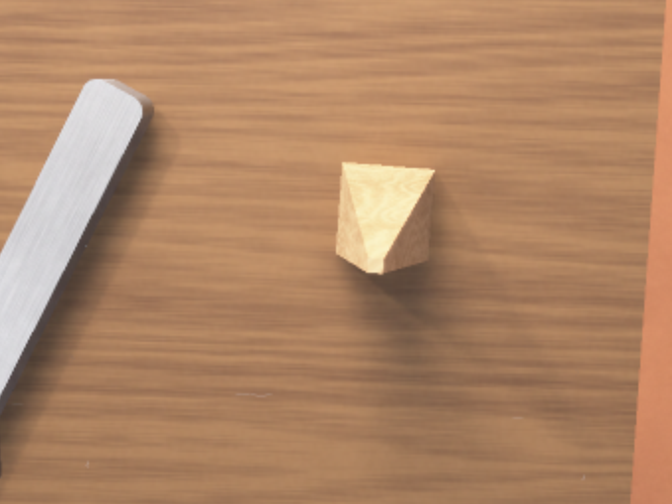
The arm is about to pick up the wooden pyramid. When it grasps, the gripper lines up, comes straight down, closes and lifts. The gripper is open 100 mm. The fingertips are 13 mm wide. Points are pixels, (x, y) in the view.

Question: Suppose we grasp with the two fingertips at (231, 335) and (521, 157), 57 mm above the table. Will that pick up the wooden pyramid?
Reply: Yes.
